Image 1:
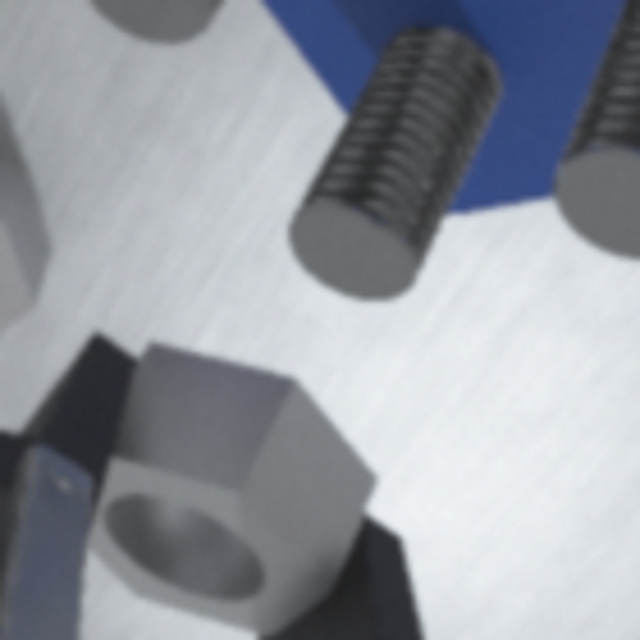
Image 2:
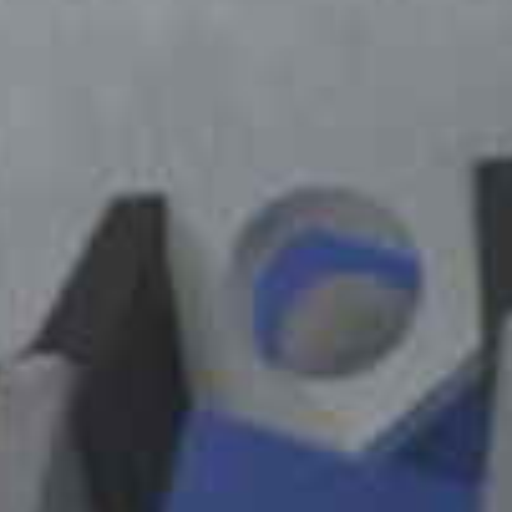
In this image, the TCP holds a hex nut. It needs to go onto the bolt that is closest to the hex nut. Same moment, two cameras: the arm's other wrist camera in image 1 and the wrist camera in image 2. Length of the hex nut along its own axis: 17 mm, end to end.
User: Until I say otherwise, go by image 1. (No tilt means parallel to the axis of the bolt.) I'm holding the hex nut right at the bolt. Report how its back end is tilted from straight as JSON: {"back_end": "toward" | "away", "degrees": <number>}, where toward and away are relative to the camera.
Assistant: {"back_end": "toward", "degrees": 2}
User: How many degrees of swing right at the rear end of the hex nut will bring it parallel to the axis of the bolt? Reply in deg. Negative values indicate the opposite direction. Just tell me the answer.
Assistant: -1
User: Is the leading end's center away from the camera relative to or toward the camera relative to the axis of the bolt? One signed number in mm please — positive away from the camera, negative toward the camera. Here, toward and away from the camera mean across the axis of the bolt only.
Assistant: -5.3
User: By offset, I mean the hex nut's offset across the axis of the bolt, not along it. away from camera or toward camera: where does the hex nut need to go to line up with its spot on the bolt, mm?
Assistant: away from camera, 5.3 mm
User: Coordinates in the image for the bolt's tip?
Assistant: (349, 257)
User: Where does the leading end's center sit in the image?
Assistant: (238, 439)
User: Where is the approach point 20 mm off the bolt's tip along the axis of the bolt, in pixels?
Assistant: (294, 366)
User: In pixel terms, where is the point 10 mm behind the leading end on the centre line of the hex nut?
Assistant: (206, 503)
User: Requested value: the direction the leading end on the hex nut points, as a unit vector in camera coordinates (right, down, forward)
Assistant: [0.37, -0.70, 0.61]
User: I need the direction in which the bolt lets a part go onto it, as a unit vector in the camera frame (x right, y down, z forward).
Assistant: [0.38, -0.72, 0.58]
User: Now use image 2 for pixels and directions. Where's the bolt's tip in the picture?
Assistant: (349, 340)
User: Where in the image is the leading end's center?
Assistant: (343, 311)
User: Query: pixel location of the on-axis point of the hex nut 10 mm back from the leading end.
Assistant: (331, 295)
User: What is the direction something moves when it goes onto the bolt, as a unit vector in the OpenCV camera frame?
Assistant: [0.07, 0.39, 0.92]
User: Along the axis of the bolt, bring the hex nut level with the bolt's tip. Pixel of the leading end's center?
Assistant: (376, 371)
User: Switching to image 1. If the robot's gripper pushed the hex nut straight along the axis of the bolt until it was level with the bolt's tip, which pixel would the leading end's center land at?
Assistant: (346, 230)
